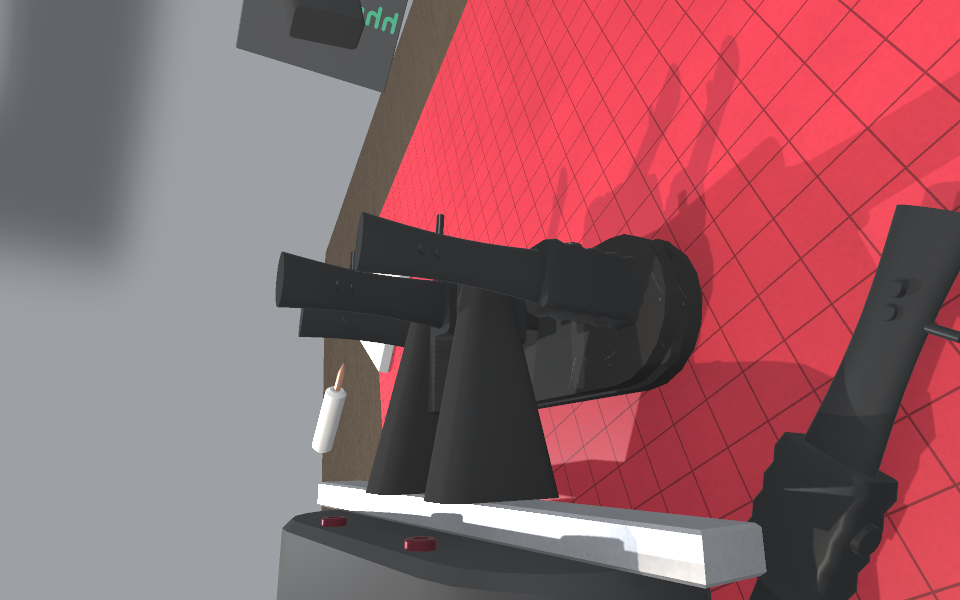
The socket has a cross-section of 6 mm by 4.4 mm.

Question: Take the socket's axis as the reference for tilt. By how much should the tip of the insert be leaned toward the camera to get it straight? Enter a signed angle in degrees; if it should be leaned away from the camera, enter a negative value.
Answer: 10°
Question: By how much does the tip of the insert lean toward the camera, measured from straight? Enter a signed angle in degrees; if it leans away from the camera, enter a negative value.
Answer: -10°
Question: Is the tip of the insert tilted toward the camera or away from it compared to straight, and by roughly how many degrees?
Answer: Away from the camera, 10°
